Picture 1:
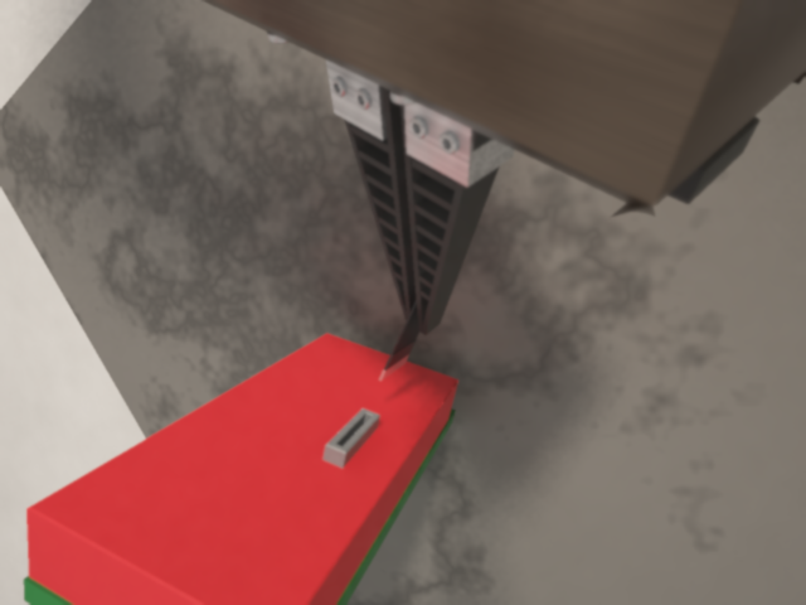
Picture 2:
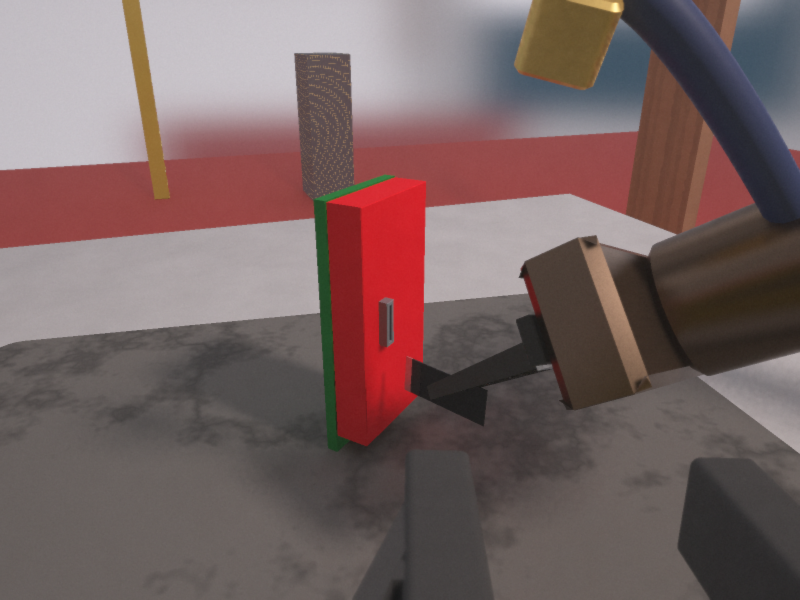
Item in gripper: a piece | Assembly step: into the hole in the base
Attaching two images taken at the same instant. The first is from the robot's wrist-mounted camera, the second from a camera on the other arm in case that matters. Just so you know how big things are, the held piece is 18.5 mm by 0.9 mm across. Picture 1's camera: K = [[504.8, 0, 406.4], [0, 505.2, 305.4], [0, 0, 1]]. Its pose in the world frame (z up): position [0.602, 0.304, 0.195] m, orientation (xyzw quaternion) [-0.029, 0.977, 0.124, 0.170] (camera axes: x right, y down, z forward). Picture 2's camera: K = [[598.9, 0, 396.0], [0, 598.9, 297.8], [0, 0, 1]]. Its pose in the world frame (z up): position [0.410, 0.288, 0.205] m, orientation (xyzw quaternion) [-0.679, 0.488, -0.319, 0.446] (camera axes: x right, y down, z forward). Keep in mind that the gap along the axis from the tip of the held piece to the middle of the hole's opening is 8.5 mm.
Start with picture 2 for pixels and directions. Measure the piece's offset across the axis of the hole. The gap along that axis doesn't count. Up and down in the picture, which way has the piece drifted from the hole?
Down
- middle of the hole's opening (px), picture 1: [355, 428]
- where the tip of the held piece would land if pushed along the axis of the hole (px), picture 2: [391, 368]
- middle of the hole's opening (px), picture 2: [390, 323]
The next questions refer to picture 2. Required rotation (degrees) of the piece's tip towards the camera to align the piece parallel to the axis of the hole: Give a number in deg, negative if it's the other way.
10
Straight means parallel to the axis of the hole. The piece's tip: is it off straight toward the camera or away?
Away, by 10°.
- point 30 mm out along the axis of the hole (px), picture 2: [445, 337]
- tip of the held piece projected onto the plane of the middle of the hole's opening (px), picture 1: [387, 393]
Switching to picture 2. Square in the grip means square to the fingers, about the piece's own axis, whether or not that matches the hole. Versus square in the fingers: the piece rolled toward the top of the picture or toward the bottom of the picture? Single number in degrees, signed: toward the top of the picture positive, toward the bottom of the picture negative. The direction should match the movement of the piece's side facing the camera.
-15
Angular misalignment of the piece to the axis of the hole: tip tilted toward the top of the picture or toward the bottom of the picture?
up
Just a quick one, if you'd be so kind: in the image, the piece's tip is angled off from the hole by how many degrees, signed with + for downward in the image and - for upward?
-6°
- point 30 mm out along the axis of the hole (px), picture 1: [374, 333]
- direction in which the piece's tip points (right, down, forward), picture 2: [-0.74, -0.26, 0.62]
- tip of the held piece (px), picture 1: [392, 371]
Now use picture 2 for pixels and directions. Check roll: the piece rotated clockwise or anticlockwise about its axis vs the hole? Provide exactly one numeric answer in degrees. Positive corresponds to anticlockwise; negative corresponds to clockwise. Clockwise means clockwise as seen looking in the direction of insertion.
-4
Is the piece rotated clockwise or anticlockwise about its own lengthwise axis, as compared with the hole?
clockwise
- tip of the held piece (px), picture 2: [405, 372]
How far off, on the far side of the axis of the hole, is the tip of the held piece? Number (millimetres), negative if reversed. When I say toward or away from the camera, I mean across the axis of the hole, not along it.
13.6
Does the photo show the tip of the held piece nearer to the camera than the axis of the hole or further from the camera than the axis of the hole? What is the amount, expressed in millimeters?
13.6 mm further
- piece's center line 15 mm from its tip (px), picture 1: [410, 333]
